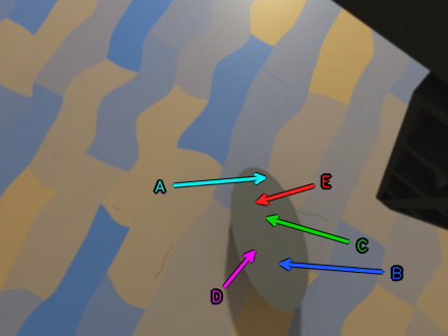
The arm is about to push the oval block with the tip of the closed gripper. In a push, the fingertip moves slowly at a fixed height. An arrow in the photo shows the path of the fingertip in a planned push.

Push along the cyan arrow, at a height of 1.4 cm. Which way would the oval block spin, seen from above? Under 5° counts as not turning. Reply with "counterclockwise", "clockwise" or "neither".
clockwise
